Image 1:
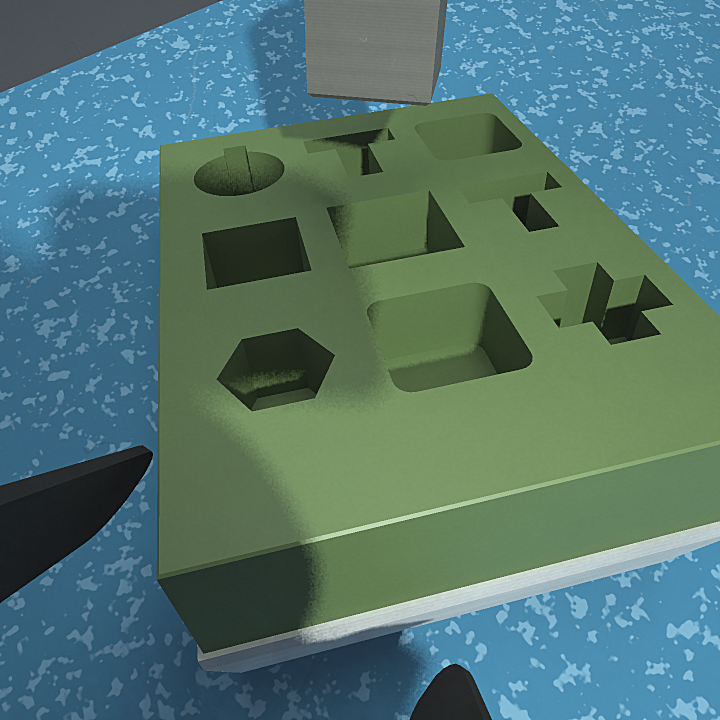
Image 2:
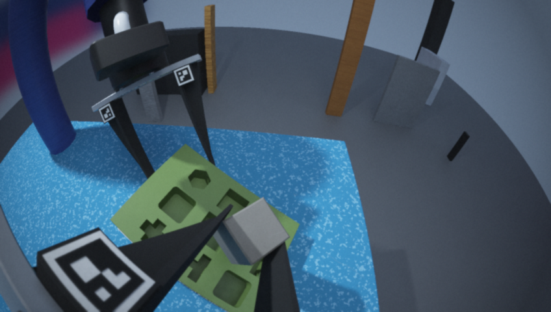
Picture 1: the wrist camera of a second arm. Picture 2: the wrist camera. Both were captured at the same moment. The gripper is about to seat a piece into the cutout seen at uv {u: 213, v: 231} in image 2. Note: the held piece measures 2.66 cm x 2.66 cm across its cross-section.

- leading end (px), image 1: (377, 84)
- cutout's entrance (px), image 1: (392, 226)
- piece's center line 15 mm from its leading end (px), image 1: (380, 10)
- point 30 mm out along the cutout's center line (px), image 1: (388, 99)
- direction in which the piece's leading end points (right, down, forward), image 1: [-0.02, 0.76, 0.64]
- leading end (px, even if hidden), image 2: (235, 239)
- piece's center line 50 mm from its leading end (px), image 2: (256, 230)
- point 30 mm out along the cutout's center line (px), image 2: (218, 222)
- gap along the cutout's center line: 26.4 mm
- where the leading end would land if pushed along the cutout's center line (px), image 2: (229, 245)
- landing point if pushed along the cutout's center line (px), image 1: (381, 188)
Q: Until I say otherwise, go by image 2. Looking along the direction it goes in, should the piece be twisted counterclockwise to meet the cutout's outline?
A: Yes.
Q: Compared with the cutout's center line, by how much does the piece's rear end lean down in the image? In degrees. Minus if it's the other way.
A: 6
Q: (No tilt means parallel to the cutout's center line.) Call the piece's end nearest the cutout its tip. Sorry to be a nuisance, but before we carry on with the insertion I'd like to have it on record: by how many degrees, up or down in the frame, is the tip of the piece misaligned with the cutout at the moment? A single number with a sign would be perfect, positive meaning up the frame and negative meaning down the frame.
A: +6°
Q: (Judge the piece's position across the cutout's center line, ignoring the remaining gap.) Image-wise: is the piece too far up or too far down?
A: Too far down
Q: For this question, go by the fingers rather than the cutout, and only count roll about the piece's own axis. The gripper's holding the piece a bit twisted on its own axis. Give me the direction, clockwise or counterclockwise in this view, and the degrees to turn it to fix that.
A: Counterclockwise, 23°
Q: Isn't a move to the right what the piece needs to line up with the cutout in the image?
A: No
